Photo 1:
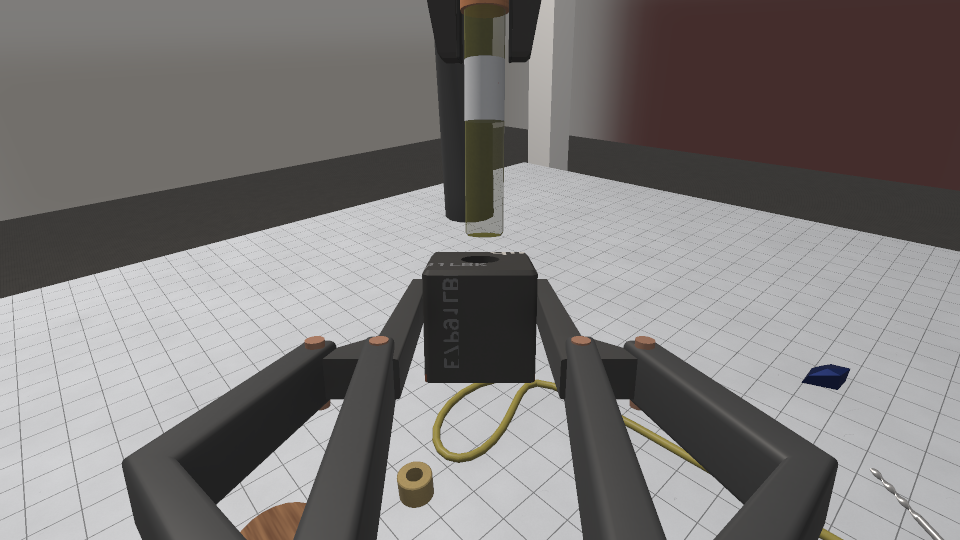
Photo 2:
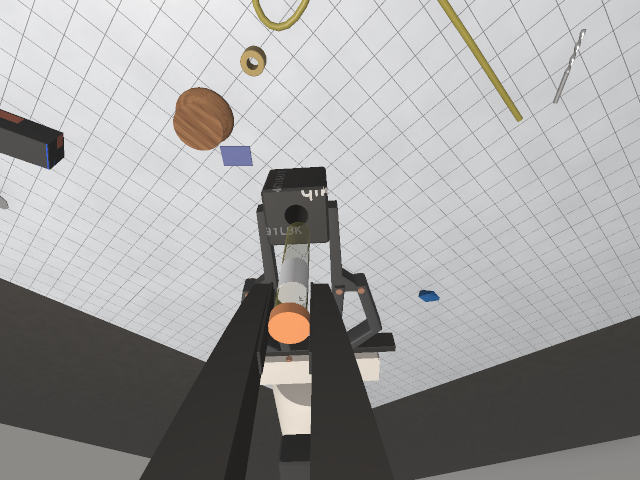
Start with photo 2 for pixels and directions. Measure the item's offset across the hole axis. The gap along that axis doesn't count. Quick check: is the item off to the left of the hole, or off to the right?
It's off to the right.

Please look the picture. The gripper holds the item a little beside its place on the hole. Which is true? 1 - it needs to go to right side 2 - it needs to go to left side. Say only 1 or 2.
2

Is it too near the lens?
No
